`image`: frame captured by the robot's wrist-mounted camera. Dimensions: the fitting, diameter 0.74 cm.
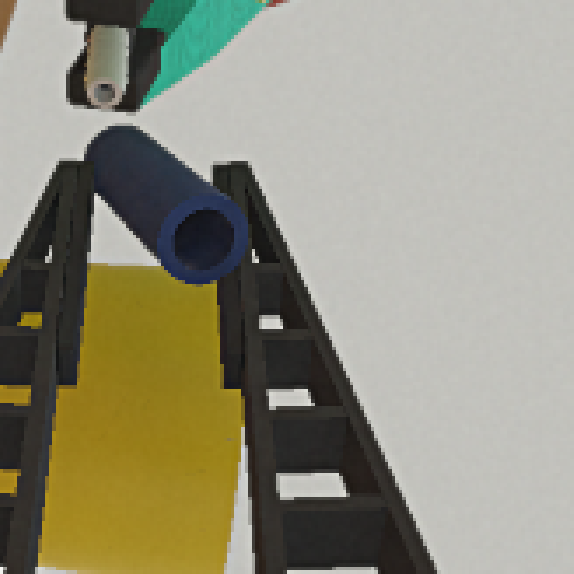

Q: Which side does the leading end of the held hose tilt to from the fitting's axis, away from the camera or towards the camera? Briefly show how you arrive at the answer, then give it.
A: Leading end at (120, 161)
30 mm back along its center line: (185, 222)
If it were straight, that would be at (112, 282)
The difference has a component of 53.8 px towards the camera
At about 6.53 px/mm, that's 53.8 / 6.53 = 8.2 mm
Its back end leans asin(8.2 / 30) = 16° that way, so its leading end points away from the camera
=> Away
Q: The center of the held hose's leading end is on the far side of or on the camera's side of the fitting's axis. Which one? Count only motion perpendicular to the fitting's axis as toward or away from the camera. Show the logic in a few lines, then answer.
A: Leading end at (120, 161), fitting at (104, 93)
Gap along the axis ≈ 27.0 mm
Pushed straight on, it lands at (125, 78)
Its miss has a component of 16.2 px towards the camera
Scale that way ≈ 5.31 px/mm
Offset = 16.2 / 5.31 = 3.1 mm
=> Camera's side
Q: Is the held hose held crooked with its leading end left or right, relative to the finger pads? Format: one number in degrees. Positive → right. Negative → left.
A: -17
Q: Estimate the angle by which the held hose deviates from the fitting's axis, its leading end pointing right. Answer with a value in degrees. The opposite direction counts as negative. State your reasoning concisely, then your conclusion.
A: Leading end at (120, 161)
30 mm back along its center line: (185, 222)
If it were straight, that would be at (112, 282)
The difference has a component of 67.2 px right
At about 8.08 px/mm, that's 67.2 / 8.08 = 8.3 mm
Its back end leans asin(8.3 / 30) = 16° that way, so its leading end points left
=> -16
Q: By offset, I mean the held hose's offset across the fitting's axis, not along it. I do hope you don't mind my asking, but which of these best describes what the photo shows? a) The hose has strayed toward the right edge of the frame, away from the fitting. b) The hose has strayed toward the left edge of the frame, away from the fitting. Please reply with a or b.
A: a
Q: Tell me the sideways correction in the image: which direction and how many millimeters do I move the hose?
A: Left, 3.2 mm
